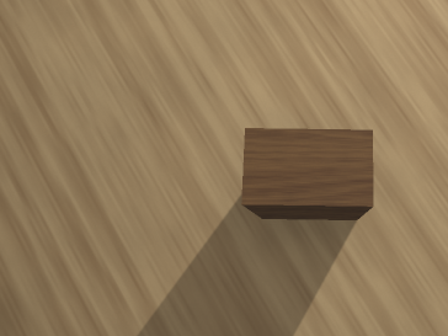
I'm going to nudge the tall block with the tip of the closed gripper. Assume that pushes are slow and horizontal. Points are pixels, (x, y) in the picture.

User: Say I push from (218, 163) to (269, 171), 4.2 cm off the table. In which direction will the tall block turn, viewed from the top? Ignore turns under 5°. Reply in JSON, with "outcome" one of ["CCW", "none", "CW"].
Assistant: {"outcome": "none"}
